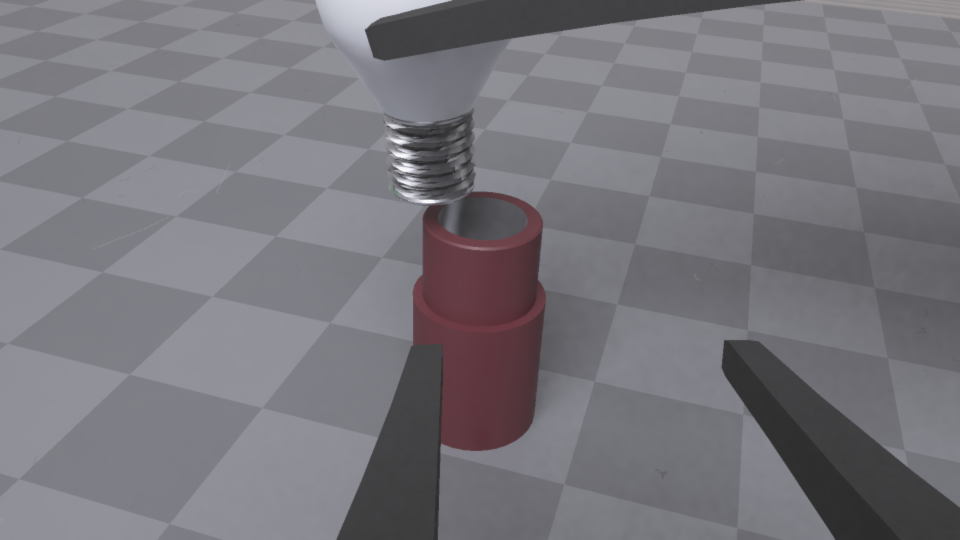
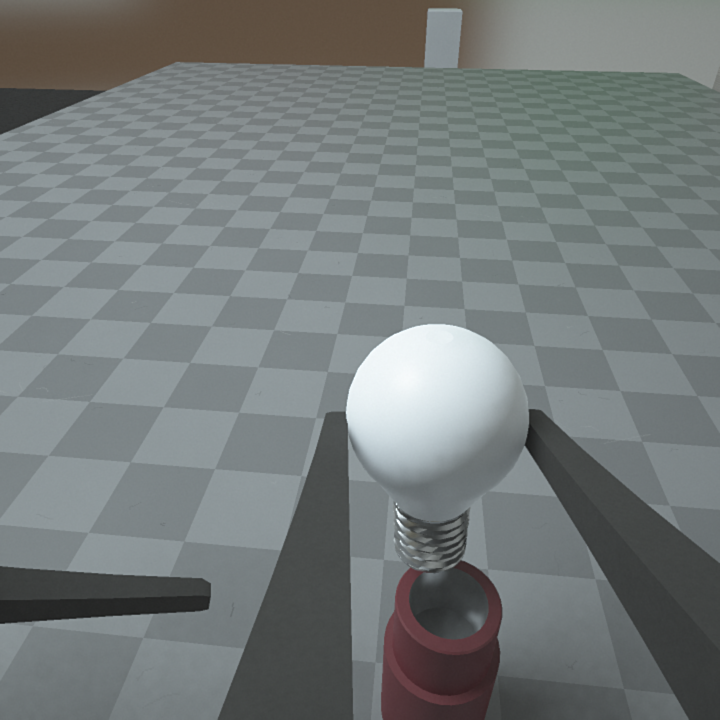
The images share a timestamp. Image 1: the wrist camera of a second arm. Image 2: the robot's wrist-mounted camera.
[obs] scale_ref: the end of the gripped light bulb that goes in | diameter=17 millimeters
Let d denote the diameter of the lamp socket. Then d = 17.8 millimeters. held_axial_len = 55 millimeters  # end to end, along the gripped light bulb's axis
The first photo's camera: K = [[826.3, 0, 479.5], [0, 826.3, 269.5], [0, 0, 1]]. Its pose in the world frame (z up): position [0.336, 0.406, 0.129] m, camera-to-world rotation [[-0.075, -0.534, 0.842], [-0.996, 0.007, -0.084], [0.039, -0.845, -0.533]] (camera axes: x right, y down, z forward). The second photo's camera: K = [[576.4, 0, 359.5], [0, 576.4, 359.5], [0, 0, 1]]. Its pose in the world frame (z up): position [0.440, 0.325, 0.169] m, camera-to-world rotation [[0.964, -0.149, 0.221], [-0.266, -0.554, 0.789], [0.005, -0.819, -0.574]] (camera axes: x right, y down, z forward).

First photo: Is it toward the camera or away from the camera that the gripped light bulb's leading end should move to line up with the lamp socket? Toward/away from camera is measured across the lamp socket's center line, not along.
away

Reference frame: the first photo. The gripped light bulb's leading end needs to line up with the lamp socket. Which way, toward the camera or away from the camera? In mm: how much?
away, 1.9 mm

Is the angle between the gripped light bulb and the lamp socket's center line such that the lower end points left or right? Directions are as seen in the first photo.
right

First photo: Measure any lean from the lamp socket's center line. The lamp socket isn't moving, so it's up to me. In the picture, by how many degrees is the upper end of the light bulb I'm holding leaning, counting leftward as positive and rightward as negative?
3°

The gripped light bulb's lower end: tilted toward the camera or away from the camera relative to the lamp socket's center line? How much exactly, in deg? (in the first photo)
away, 1°

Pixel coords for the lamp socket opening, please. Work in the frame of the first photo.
(482, 217)

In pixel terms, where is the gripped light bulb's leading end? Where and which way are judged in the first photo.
(432, 186)

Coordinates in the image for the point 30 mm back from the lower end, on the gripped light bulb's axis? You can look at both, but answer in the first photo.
(423, 31)

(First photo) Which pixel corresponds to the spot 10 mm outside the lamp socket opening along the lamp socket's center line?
(485, 172)

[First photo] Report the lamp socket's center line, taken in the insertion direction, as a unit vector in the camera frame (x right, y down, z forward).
[-0.04, 0.85, 0.53]

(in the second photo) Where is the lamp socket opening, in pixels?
(448, 601)

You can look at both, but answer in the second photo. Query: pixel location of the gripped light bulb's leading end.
(429, 544)

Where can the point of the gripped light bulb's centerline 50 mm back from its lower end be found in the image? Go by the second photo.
(438, 362)

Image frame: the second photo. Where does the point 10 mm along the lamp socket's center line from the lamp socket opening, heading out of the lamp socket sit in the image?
(452, 574)

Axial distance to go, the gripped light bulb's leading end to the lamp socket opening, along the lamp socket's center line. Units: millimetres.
7.5 mm

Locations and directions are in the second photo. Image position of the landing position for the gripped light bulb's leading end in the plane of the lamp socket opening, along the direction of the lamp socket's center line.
(427, 564)

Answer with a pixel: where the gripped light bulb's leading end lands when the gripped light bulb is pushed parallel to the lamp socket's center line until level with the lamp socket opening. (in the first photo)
(432, 220)

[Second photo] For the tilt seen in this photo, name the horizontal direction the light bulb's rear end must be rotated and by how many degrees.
Right, 3°

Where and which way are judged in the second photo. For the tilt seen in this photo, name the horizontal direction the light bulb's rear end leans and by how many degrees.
Left, 3°
